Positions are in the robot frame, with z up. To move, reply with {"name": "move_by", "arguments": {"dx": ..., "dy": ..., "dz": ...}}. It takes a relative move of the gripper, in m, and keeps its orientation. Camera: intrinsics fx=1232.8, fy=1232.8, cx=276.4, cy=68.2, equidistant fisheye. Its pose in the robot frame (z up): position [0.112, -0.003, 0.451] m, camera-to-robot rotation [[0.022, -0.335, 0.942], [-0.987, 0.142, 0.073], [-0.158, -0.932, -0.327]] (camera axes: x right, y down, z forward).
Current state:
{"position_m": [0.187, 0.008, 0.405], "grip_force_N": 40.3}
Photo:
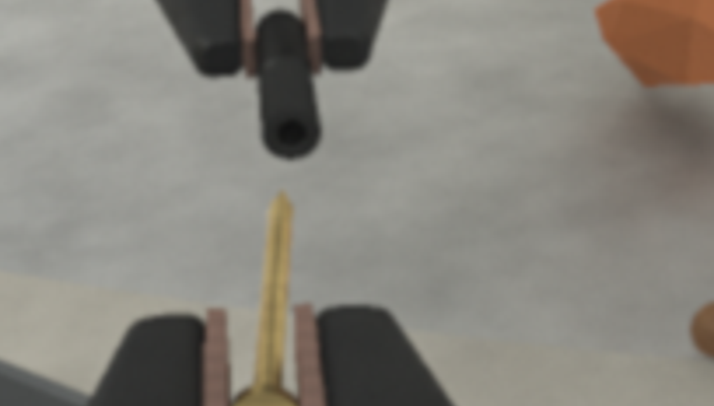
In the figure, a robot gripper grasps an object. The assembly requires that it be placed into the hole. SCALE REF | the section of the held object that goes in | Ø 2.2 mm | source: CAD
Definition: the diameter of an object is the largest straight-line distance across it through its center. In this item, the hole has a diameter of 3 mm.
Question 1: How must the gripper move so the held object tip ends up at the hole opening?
{"name": "move_by", "arguments": {"dx": 0.016, "dy": 0.000, "dz": -0.001}}
